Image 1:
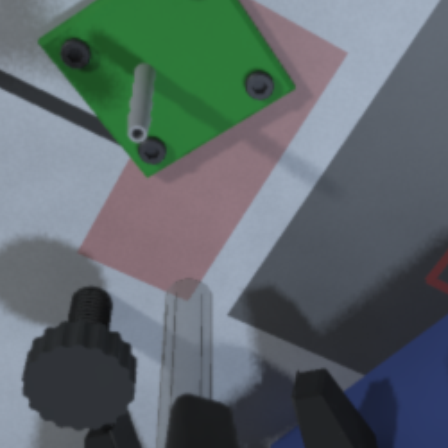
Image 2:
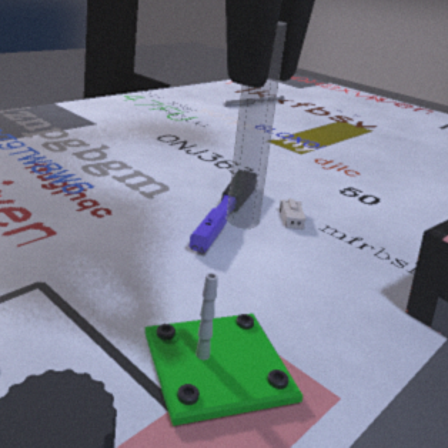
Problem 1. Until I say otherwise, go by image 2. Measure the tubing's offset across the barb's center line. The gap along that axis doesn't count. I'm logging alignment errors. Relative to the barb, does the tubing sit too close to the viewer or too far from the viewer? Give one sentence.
It sits too close to the viewer.
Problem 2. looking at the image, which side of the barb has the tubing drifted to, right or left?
right
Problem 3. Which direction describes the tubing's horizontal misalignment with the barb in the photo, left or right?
Right
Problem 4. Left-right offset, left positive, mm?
-6.4 mm
